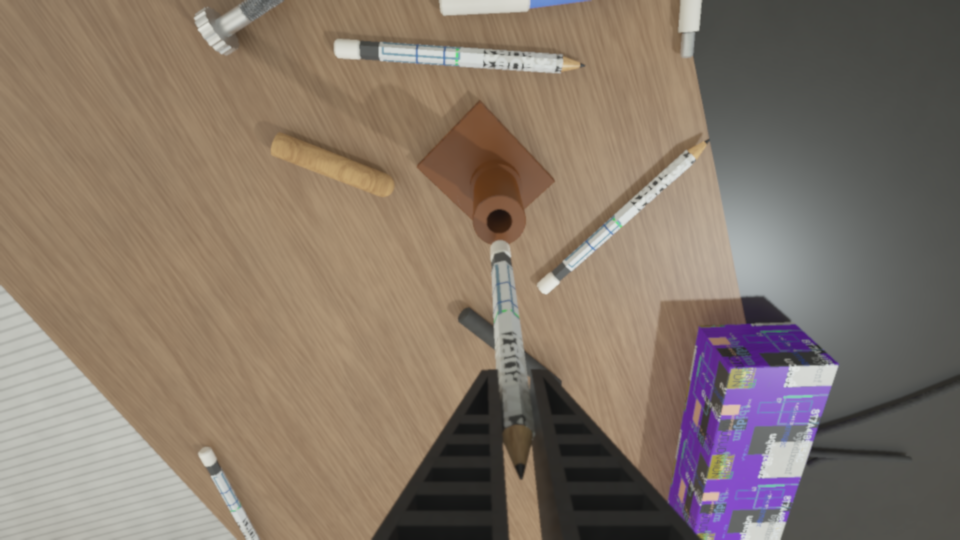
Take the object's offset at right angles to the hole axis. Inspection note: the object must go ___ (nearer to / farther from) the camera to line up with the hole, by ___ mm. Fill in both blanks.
Nearer to, 9.8 mm
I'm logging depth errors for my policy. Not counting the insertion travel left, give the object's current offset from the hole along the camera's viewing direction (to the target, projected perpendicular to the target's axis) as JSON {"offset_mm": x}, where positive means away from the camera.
{"offset_mm": 9.8}
